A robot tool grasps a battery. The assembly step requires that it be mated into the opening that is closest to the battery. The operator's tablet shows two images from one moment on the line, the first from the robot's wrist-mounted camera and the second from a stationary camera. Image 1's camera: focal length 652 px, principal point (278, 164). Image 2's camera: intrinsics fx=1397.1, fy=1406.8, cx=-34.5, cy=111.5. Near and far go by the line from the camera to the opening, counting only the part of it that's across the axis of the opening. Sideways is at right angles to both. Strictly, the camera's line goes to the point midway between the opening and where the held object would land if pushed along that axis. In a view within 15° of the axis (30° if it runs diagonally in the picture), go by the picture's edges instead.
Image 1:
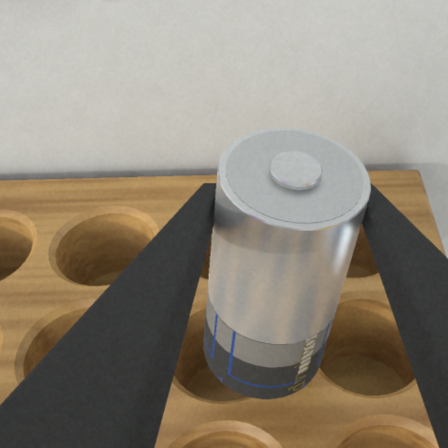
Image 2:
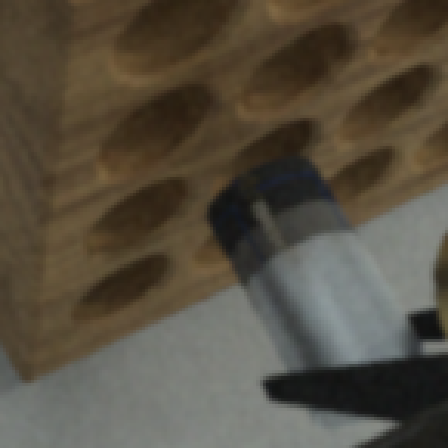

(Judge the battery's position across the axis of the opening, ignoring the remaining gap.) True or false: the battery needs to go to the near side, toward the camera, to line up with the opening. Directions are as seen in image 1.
False
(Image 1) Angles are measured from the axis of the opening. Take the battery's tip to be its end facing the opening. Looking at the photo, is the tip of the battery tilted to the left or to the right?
To the left.
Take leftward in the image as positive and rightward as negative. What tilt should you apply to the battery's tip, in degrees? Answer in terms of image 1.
-7.1°
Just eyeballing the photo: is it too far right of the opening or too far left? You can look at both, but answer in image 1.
It's too far right.
